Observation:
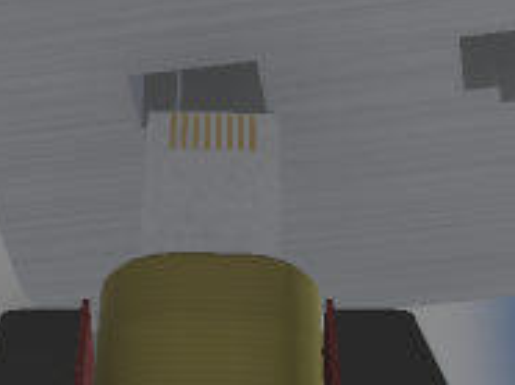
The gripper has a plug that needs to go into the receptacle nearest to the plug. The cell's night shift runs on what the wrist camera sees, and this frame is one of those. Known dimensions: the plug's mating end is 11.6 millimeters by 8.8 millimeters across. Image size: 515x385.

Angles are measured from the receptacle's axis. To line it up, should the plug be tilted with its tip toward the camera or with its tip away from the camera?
Tilt it 7° with its tip away from the camera.

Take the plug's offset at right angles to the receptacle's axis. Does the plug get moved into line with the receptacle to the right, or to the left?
left

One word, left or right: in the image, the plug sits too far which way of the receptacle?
right

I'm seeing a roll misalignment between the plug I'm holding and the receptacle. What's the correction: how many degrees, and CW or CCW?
9° CCW

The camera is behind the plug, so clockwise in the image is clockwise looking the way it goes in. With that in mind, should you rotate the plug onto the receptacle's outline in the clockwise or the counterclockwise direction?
Rotate it in the counterclockwise direction.

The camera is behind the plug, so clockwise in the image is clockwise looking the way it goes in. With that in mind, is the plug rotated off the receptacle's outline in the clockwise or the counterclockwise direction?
It's rotated off in the clockwise direction.
